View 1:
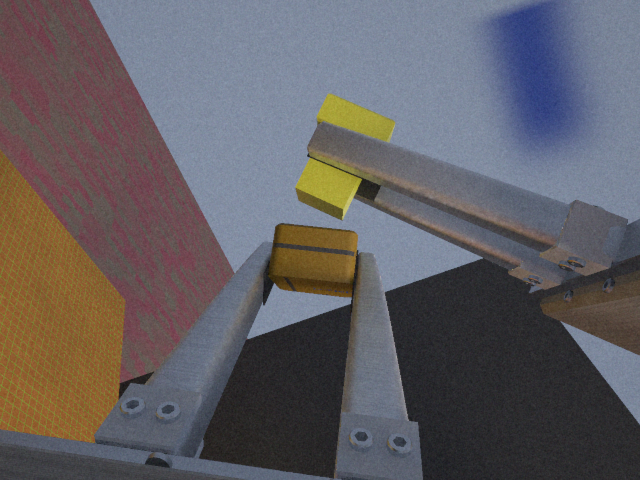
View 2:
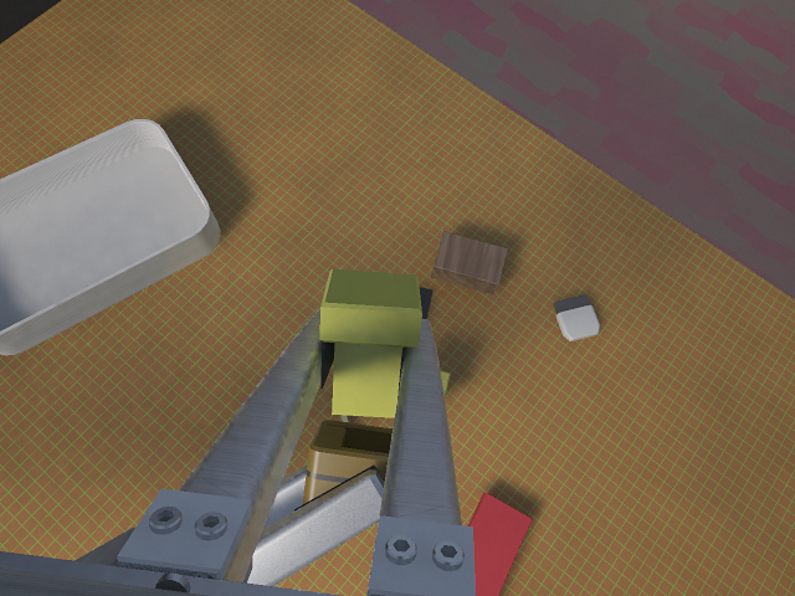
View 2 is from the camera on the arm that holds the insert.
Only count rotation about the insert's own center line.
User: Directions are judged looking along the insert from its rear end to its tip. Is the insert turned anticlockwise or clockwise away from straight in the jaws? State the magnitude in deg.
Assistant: Anticlockwise, 6°

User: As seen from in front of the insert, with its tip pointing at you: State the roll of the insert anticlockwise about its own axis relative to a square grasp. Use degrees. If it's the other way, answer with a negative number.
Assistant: -6

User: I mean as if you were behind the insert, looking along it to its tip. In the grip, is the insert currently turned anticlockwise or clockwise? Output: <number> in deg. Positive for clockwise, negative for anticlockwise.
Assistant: -6
